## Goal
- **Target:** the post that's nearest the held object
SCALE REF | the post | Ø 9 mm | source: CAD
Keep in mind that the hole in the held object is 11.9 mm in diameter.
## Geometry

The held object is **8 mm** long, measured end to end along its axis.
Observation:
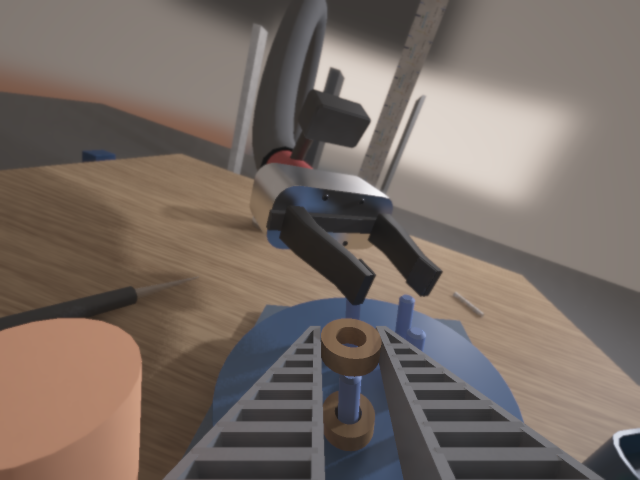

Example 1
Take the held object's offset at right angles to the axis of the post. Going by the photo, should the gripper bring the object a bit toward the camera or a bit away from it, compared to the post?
A bit away from the camera, 0.9 mm.
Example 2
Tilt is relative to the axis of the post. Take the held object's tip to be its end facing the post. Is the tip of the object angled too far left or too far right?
Too far left
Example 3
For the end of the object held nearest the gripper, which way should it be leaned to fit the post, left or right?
left
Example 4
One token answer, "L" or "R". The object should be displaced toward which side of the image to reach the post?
R
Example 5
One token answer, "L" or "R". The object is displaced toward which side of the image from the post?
L
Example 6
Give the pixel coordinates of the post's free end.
(350, 373)
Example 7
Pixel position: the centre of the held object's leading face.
(349, 354)
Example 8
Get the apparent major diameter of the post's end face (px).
15
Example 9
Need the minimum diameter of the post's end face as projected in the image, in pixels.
11
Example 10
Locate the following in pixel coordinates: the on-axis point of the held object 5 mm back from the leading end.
(350, 343)
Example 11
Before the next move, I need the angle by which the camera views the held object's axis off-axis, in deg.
48
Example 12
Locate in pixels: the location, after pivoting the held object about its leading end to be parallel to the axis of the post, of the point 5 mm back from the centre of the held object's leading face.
(349, 343)
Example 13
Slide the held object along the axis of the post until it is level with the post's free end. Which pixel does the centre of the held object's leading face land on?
(348, 374)
